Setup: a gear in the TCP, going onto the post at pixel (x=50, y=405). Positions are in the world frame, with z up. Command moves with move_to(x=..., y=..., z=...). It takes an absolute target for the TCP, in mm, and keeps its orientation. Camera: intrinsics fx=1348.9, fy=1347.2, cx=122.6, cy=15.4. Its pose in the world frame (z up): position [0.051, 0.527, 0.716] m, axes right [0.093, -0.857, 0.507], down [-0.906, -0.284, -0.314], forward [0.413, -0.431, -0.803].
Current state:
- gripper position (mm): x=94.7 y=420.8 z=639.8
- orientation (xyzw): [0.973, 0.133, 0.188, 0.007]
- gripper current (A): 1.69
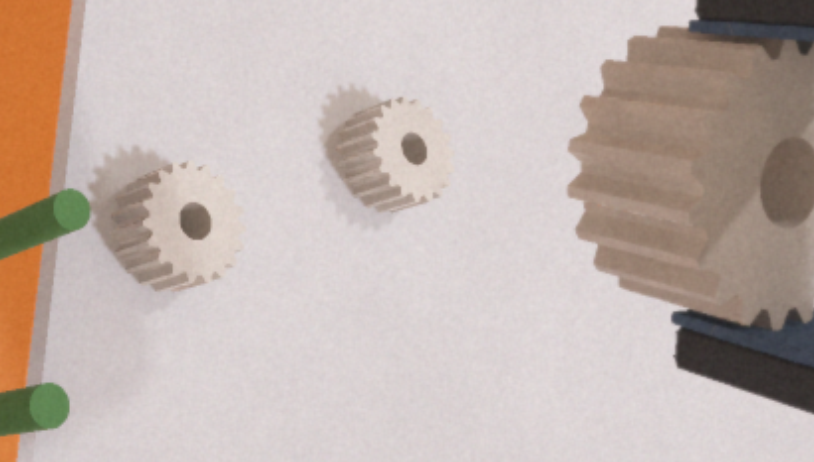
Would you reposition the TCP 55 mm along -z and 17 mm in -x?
move_to(x=77.7, y=420.8, z=584.8)
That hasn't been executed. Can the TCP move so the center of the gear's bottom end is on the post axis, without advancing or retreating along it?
move_to(x=76.5, y=437.6, z=639.8)
